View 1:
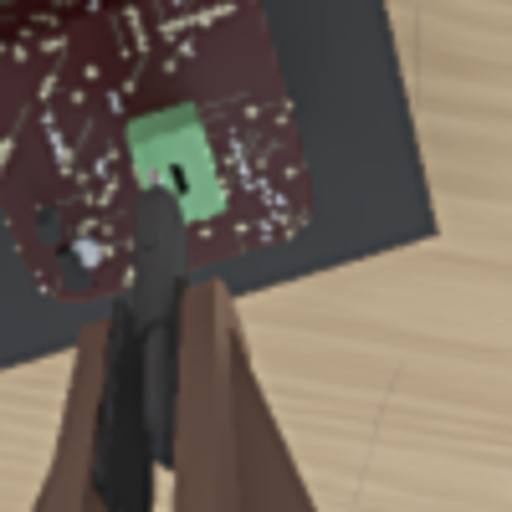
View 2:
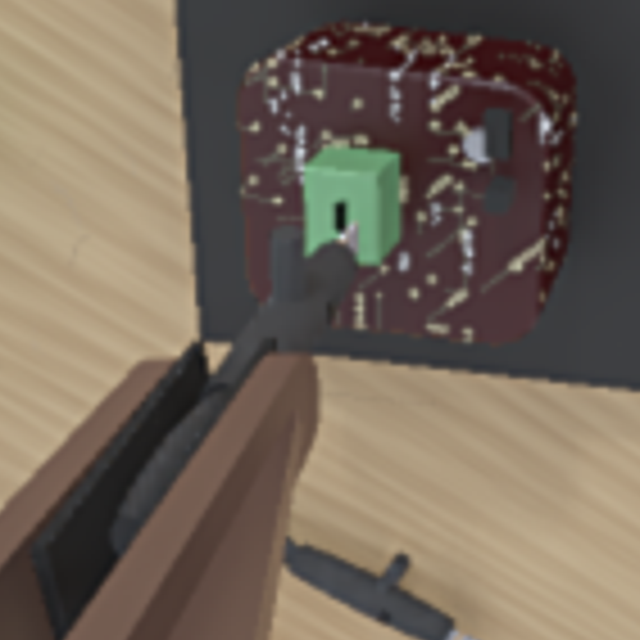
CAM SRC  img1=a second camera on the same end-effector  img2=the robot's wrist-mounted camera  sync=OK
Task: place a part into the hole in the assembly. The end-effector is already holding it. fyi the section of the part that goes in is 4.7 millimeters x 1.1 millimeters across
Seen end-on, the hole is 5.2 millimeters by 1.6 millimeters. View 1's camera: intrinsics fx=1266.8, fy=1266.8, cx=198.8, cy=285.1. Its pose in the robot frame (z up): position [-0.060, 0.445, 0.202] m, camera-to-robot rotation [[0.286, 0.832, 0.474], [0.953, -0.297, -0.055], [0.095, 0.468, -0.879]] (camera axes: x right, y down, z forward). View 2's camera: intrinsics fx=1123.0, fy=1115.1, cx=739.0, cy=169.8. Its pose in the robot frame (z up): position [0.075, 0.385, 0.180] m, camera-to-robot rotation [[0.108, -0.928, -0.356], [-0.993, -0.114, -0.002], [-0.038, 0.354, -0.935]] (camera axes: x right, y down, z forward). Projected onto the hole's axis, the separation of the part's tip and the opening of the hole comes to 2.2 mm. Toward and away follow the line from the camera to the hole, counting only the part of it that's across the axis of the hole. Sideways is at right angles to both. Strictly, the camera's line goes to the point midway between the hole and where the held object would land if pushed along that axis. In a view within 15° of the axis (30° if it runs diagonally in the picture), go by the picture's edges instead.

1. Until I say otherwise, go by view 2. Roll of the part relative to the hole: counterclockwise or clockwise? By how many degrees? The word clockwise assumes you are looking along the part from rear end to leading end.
Unclear from this view: somewhere between 29 deg clockwise and 6 deg counterclockwise. A closer look or another angle would help.
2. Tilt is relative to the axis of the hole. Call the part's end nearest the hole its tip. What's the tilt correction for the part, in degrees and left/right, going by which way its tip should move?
2° right
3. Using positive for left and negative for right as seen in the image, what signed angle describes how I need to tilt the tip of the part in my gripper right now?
-2°
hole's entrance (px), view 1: (179, 179)
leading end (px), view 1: (158, 182)
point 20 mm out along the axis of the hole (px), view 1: (192, 243)
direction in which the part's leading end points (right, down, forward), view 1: [-0.05, -0.48, 0.88]
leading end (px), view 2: (355, 236)
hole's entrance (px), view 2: (340, 217)
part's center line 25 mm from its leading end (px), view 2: (287, 327)
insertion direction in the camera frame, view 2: [0.04, -0.35, 0.93]
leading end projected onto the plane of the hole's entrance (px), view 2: (361, 230)
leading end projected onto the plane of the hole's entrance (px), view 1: (156, 175)
